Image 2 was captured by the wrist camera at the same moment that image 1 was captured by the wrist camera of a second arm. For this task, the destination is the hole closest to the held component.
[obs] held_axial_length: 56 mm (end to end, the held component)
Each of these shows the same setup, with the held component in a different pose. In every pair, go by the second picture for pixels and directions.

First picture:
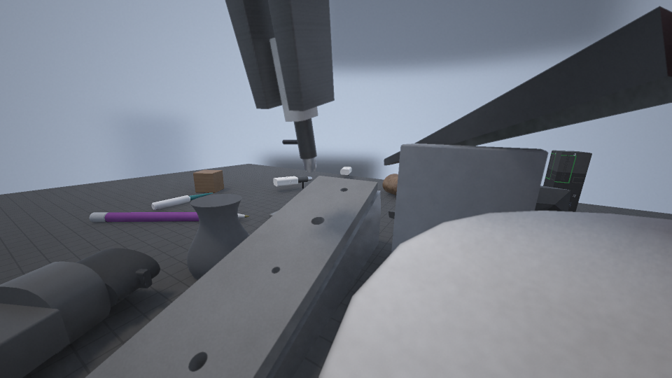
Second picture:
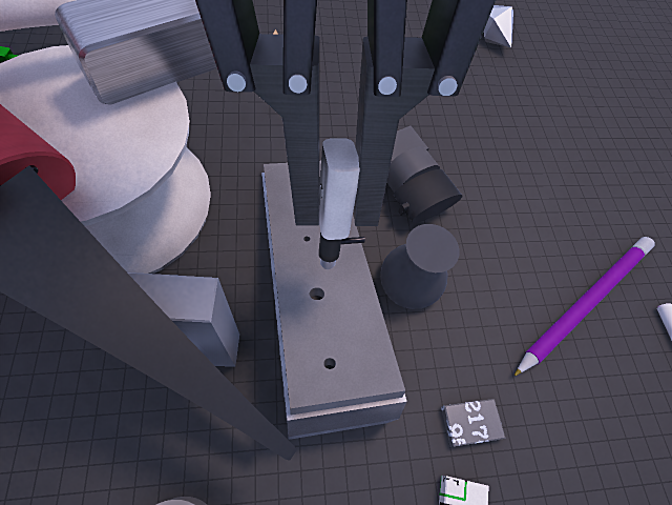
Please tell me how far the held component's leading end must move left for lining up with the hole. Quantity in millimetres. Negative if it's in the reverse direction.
+4.0

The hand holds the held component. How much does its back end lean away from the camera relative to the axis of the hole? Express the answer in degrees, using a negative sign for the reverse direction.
-2

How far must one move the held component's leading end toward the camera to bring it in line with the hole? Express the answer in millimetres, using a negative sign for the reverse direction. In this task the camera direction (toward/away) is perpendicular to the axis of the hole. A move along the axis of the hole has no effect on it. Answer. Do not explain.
-4.8

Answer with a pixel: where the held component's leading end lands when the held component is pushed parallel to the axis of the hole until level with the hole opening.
[325, 302]

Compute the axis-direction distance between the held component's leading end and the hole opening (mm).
26.3 mm

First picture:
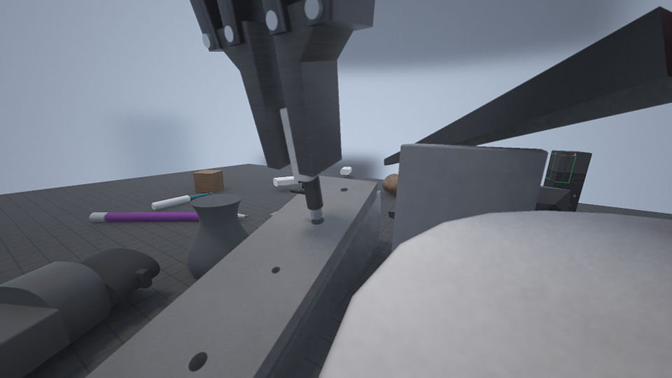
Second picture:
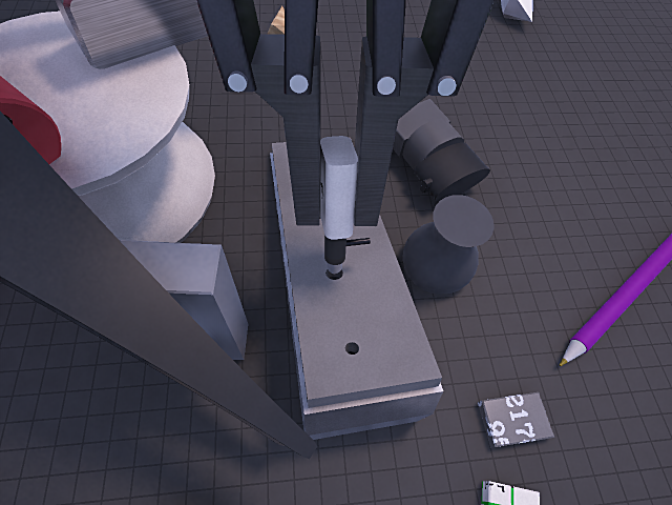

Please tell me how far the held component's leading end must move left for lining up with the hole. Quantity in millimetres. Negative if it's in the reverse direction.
0.0

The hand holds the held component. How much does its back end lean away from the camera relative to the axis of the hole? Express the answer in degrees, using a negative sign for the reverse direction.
0

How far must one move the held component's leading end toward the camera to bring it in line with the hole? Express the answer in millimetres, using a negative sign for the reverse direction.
0.0

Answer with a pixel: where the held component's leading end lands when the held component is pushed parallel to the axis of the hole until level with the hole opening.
[334, 273]

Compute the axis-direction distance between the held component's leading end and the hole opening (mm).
2.0 mm

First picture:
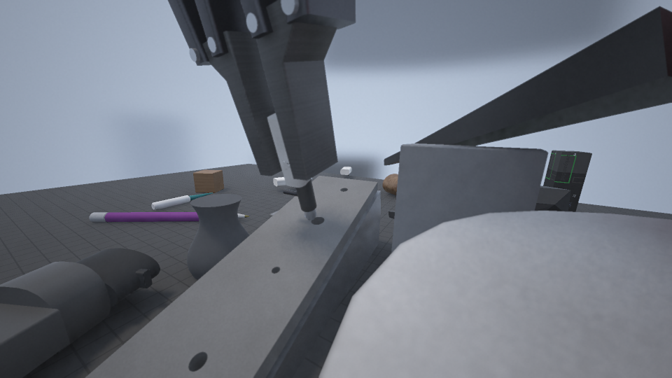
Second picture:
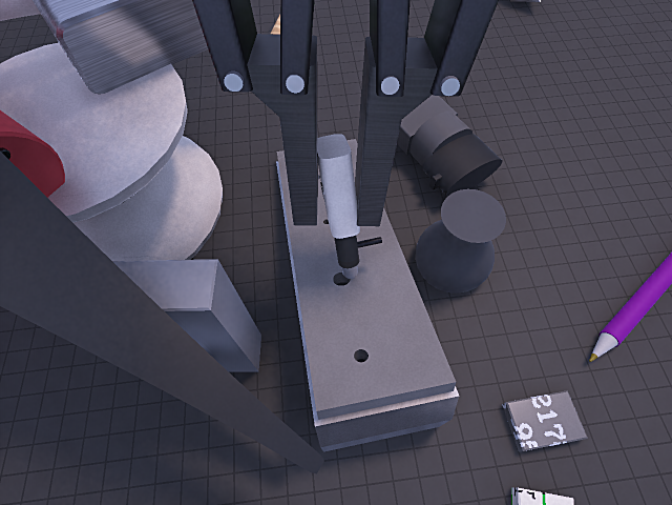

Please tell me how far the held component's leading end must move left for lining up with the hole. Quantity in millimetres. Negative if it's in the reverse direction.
+3.8

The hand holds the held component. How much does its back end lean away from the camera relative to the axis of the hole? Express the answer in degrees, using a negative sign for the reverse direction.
+6

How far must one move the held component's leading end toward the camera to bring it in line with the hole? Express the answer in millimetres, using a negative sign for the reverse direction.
+0.5

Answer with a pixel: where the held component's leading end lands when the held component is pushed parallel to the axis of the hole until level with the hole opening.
[351, 277]

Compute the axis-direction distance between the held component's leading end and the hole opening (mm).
1.3 mm

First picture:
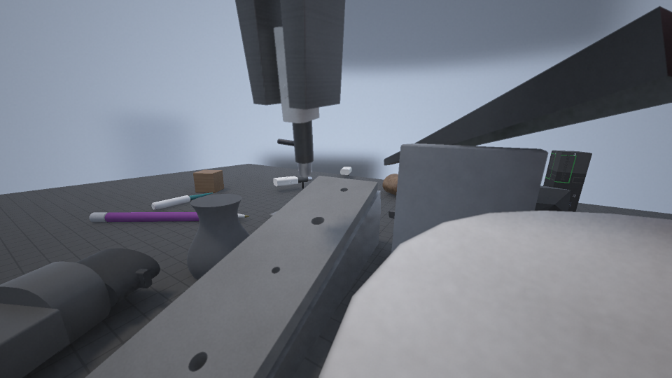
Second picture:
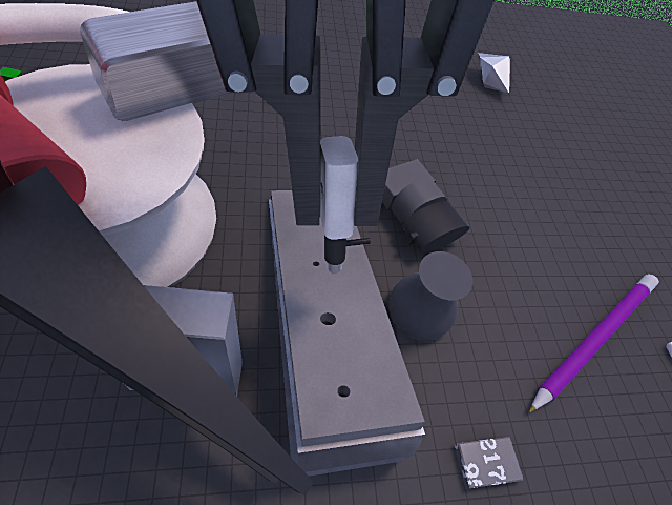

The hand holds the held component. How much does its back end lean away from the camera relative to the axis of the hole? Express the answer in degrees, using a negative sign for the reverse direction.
-5

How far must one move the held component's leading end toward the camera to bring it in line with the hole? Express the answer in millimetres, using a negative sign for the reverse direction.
+2.9

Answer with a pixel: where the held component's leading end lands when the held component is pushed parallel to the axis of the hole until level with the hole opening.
[328, 313]

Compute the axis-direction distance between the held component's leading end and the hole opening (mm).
27.7 mm
